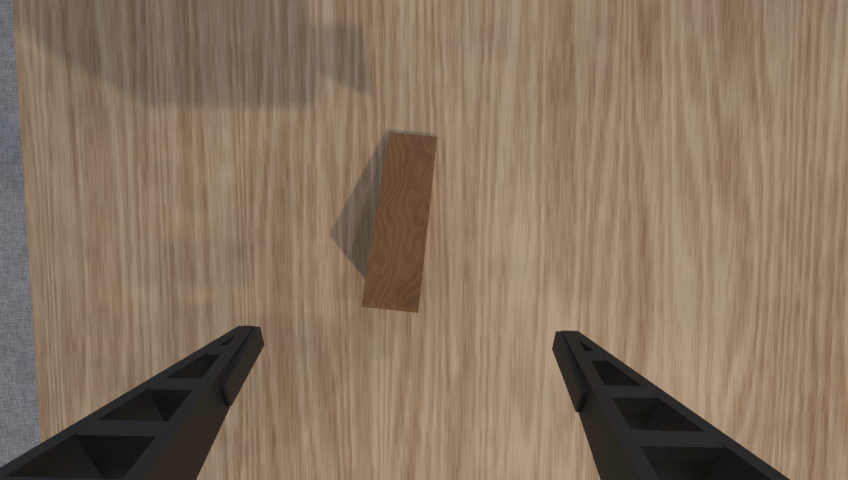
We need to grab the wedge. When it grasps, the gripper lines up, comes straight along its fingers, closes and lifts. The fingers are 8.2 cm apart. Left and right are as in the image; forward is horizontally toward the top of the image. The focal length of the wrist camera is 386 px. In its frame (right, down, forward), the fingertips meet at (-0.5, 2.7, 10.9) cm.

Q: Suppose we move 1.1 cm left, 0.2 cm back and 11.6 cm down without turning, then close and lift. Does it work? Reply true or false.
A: true
